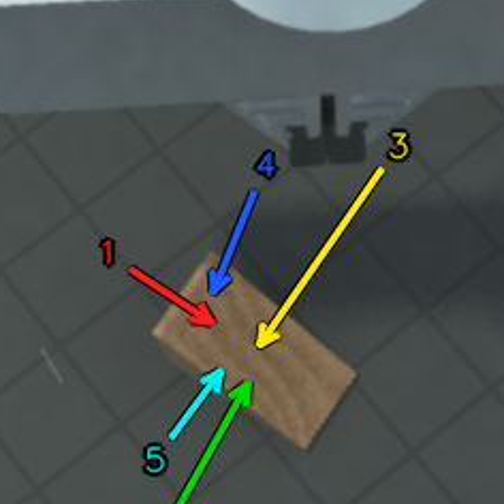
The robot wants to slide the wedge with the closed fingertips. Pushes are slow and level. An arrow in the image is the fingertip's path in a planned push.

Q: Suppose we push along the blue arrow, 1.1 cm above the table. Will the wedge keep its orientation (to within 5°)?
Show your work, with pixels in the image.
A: The push goes from (254, 192) to (213, 290).
In the image, it goes mostly down.
The center of mass is at (241, 346).
The push's line passes left of the center of mass.
Pushing down, left of the center of mass, turns it counterclockwise.
Answer: No
